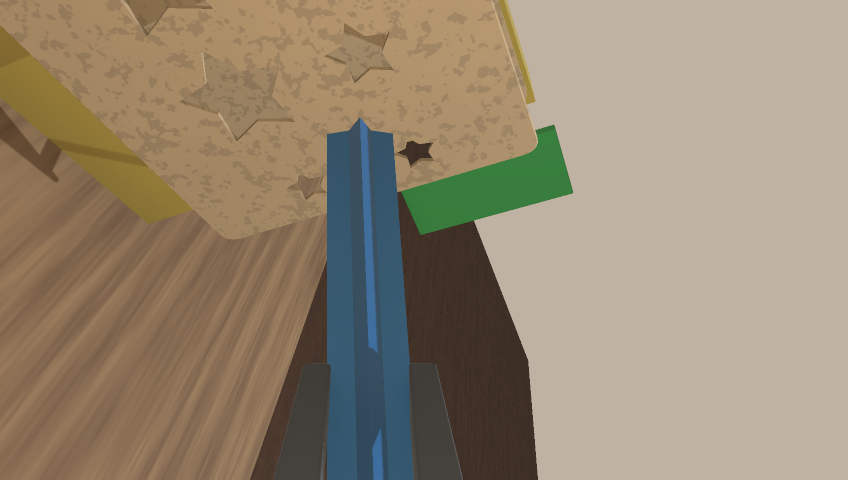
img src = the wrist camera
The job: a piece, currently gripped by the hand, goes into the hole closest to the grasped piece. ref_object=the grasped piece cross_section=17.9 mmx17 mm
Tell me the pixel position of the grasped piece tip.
[359, 137]
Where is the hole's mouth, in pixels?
[361, 53]
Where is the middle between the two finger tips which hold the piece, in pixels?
[370, 373]
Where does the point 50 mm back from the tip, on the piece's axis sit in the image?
[365, 298]
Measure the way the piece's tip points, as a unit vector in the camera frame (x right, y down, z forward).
[-0.08, -0.84, 0.53]
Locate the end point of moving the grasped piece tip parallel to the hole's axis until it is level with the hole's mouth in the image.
[362, 56]
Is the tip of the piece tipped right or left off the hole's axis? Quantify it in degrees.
Left, 2.8°
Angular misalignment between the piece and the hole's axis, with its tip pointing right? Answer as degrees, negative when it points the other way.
-2.8
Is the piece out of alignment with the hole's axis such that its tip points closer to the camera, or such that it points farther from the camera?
Closer
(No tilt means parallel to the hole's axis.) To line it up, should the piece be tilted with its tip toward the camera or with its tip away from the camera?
Tilt it 5.5° with its tip away from the camera.
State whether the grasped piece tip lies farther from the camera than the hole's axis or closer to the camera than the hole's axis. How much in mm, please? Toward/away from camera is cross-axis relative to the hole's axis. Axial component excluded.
Farther, 0.8 mm
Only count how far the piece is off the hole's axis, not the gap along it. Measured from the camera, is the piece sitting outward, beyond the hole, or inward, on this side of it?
Outward
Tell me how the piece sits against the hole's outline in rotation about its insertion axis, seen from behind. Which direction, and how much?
Clockwise, 25.1 degrees
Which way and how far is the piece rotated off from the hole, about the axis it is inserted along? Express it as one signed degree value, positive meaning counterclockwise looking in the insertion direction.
-25.1°
